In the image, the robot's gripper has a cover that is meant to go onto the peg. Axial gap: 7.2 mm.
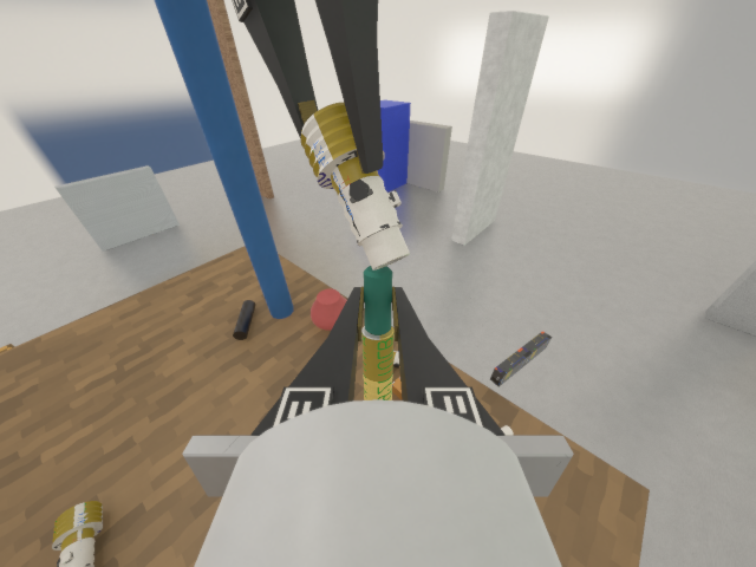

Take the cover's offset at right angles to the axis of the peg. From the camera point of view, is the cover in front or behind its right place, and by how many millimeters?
In front, 8.3 mm
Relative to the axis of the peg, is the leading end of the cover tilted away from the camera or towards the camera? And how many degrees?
27.5 deg towards
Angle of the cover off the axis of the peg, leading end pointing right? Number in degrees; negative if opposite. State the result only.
23.9
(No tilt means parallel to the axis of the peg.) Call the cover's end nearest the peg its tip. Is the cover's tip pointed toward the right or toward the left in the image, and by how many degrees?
Toward the right, 23.9°
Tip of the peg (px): [377, 268]
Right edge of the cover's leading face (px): [410, 254]
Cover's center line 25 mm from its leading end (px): [372, 219]
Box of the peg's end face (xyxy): [366, 264, 389, 273]
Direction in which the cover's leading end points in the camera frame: [0.40, 0.92, -0.03]
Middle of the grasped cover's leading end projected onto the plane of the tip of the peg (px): [391, 274]
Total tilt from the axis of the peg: 35.8 deg
